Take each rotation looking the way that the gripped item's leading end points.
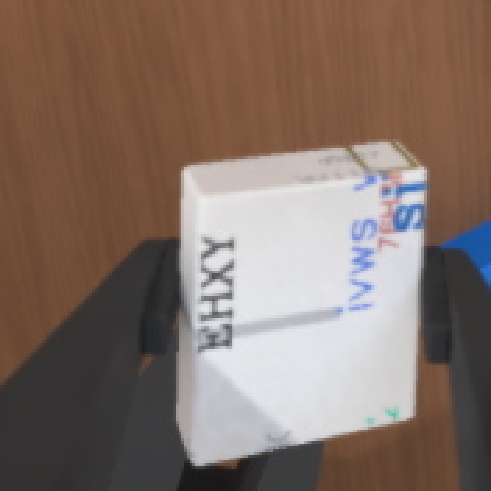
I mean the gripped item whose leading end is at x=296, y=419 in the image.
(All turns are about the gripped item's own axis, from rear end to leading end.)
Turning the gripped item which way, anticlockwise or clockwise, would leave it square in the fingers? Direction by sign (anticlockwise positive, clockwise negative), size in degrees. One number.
-20.7
